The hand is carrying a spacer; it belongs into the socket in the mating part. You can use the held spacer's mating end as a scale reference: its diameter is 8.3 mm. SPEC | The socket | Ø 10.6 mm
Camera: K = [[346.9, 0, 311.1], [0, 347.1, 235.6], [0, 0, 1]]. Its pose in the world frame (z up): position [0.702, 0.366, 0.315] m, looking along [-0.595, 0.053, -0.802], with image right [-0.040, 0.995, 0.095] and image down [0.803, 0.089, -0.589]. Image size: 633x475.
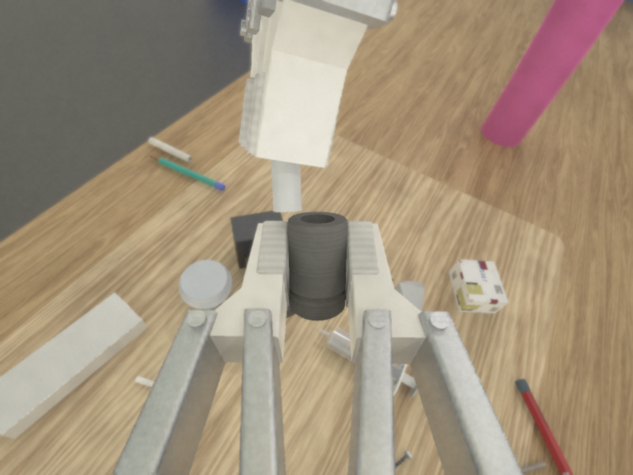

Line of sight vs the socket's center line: 74.6°
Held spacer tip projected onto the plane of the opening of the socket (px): [287, 221]
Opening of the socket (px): [317, 218]
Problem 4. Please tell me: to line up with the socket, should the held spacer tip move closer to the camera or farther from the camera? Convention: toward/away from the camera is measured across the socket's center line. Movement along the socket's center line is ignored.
Farther
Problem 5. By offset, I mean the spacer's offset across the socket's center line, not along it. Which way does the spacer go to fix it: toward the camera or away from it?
Away from the camera, 2.4 mm.
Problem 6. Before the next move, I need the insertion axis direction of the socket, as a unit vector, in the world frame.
[0.58, 0.10, -0.81]
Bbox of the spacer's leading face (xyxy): [273, 209, 301, 212]
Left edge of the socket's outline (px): [300, 218]
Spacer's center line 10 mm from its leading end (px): [286, 176]
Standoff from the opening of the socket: 3.1 mm
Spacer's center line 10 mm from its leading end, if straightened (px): [286, 176]
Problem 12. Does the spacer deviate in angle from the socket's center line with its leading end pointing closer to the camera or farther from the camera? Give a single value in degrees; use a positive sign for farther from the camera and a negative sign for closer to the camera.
-10.1
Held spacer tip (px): [287, 210]
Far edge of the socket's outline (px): [316, 214]
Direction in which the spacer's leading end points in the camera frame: [0.04, 0.99, 0.14]
